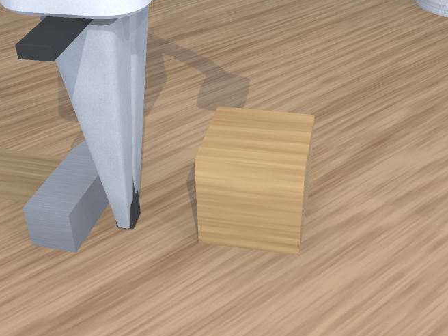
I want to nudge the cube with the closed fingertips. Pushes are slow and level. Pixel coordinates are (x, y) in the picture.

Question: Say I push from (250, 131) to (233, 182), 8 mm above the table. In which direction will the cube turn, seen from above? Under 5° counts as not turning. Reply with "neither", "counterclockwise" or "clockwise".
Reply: counterclockwise
